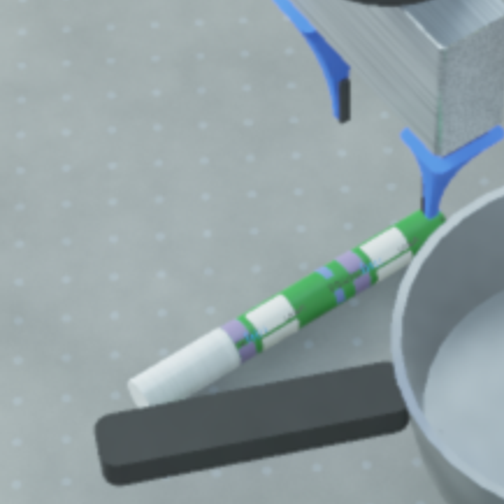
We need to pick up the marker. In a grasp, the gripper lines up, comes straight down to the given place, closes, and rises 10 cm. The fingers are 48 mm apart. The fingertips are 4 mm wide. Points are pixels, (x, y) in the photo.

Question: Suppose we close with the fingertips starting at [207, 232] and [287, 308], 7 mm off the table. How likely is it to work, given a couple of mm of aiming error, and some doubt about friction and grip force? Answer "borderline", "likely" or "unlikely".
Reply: unlikely
